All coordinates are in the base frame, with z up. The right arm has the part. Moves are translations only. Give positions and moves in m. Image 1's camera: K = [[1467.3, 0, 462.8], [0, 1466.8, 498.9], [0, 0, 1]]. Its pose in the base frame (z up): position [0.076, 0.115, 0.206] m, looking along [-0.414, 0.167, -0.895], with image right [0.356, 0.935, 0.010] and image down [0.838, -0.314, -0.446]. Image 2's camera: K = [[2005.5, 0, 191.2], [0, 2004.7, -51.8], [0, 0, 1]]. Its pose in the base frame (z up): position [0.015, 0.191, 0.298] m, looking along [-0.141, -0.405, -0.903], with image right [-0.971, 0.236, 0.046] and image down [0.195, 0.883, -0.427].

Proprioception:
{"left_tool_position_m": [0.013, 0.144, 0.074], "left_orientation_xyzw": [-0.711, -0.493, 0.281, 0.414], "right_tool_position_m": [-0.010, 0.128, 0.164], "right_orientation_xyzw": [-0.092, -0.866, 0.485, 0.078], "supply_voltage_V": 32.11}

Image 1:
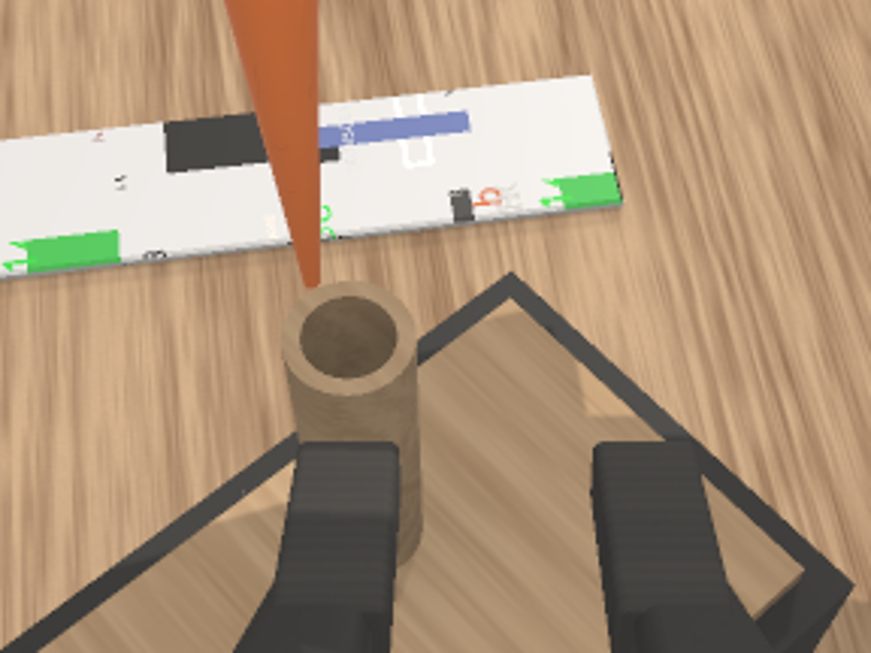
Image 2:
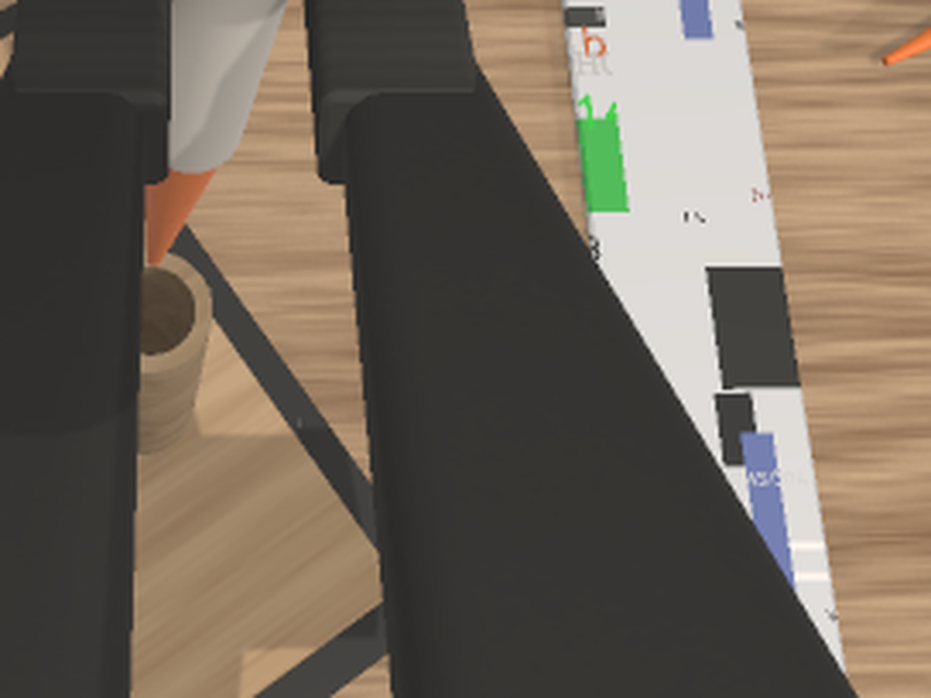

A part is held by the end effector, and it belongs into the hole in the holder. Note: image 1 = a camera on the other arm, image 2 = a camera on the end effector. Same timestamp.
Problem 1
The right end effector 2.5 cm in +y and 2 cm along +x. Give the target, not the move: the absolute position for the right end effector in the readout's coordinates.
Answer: [0.010, 0.153, 0.164]
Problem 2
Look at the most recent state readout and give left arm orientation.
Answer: [-0.711, -0.493, 0.281, 0.414]
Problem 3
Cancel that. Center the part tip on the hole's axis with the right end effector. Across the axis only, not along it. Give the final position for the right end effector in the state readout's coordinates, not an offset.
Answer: [-0.009, 0.131, 0.164]
